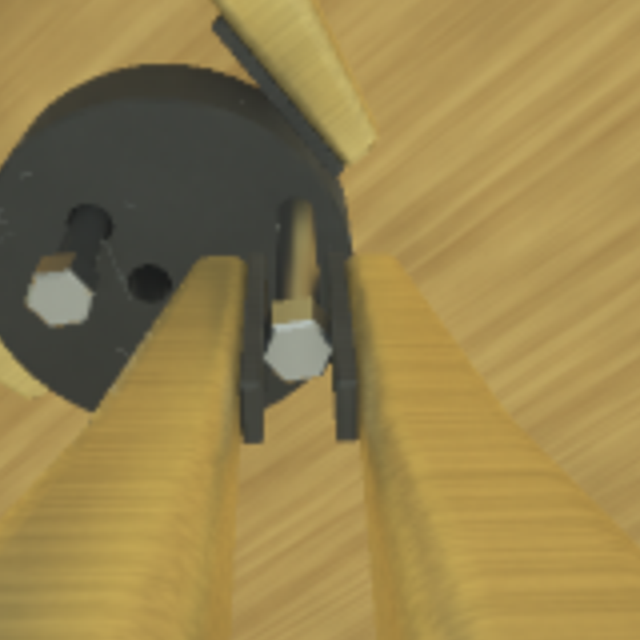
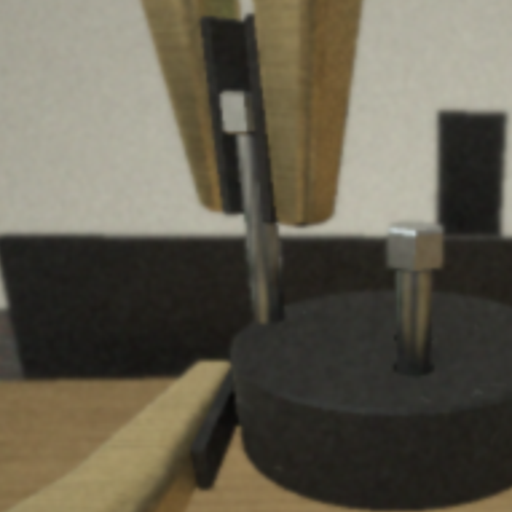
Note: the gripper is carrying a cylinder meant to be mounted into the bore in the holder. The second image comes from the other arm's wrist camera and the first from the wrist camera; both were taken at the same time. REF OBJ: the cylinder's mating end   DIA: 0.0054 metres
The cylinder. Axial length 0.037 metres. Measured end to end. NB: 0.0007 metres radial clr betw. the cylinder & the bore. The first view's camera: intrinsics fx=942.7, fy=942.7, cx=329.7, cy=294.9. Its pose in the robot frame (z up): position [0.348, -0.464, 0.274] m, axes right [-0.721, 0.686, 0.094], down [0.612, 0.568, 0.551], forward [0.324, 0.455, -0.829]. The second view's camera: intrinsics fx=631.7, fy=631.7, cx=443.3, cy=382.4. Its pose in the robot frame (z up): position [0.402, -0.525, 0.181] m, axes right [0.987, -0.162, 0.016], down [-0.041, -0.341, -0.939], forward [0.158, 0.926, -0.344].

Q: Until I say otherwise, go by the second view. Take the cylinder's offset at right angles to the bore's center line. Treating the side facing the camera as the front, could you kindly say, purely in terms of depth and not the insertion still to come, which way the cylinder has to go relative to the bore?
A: Toward the front
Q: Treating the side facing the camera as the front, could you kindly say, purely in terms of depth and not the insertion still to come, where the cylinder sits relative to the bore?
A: Behind it
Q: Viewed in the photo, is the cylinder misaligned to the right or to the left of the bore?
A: Left
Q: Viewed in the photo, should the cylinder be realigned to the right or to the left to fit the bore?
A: Right
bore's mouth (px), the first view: (149, 284)
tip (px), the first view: (295, 214)
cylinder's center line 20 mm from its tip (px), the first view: (296, 280)
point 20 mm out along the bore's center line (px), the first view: (131, 356)
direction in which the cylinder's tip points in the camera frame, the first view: [-0.04, -0.50, 0.86]
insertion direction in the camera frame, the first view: [-0.04, -0.50, 0.86]
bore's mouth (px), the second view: (413, 338)
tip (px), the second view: (270, 318)
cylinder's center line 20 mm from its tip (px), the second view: (259, 204)
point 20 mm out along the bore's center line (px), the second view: (414, 224)
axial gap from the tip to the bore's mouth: 2.1 mm
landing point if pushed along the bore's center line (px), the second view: (271, 329)
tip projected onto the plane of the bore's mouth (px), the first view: (295, 207)
